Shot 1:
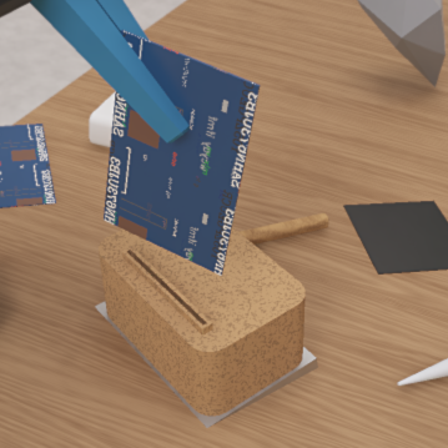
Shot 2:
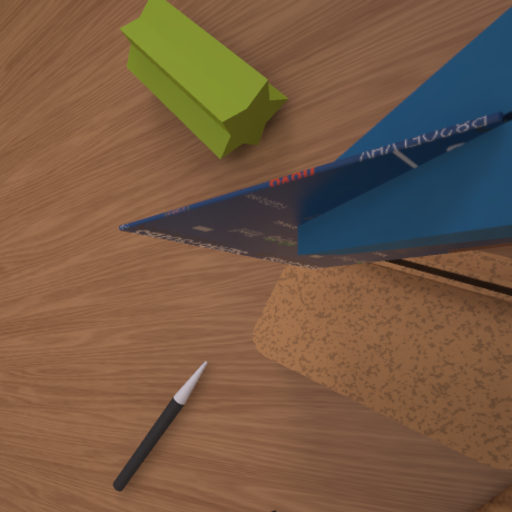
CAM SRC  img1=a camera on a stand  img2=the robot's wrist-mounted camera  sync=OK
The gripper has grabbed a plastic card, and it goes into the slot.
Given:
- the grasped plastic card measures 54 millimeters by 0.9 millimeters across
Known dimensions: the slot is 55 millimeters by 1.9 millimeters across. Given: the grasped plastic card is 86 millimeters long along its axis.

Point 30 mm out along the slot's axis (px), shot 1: x=160, y=228
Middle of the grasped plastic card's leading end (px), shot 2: x=418, y=255

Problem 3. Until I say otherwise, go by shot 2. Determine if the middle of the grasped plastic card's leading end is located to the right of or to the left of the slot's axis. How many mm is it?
0.2 mm right
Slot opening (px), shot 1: x=164, y=285
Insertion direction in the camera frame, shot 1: [0.00, 0.82, 0.57]
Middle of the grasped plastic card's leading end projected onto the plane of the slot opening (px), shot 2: x=425, y=268

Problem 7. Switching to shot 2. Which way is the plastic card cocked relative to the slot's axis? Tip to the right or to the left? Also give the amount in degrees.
9° right

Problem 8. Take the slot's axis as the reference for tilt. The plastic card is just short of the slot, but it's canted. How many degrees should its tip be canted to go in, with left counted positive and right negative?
+9°
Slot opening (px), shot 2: x=424, y=268
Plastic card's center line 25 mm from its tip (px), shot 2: x=386, y=243
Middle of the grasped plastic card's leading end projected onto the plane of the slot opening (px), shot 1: x=164, y=284

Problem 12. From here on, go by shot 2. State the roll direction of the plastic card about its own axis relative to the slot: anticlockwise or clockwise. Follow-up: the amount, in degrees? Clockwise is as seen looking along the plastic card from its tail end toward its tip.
25° anticlockwise
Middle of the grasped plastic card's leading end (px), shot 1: x=161, y=247
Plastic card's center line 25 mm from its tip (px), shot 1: x=168, y=197
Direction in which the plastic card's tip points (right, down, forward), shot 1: [-0.17, 0.81, 0.57]

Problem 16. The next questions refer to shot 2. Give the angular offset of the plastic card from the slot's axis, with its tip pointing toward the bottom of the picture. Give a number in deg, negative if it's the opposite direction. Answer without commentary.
-3

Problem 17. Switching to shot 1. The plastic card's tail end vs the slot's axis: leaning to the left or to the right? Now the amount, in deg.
10° right

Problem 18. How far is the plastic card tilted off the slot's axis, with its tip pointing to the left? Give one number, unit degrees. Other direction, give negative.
10
